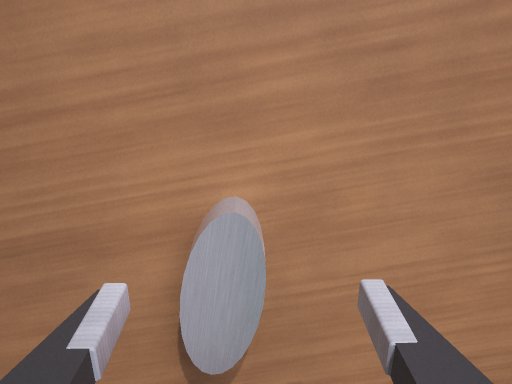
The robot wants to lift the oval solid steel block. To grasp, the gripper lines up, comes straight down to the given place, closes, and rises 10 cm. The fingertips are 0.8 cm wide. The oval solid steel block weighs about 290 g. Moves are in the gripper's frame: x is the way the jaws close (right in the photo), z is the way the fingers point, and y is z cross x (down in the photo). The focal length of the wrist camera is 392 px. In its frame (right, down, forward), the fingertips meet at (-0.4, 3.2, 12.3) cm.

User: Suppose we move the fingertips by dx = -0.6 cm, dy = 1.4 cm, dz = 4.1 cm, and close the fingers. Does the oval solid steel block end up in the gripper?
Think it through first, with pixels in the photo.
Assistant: Open fingertips: (145, 265) and (315, 263)
Their height above the table: 1.0 cm
Way in: clear.
The fingers overlap it by 0.6 cm from their tips.
Width at the pads: 3.4 cm
Once gripped, the pads press on it about 5° from head-on.
Weight: about 290 g
Center of mass: (223, 289), 1.4 cm horizontally from the middle of where it's gripped
The pads can hold that.
Answer: Yes.

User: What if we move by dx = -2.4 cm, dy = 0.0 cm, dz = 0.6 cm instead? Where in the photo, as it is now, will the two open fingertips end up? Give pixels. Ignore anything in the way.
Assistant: (60, 286) and (281, 283)

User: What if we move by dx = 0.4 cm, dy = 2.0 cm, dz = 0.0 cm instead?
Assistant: (148, 345) and (363, 341)

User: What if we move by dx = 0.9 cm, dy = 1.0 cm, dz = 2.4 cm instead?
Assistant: (174, 280) and (363, 277)

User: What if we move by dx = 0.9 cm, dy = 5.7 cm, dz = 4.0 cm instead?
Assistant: (187, 346) and (342, 343)

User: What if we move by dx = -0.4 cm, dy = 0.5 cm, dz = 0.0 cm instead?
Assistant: (119, 310) and (345, 306)

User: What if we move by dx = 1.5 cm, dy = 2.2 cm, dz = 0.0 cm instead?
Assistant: (182, 351) and (395, 347)

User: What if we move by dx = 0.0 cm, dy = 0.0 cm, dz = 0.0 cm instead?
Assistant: (129, 296) and (358, 293)
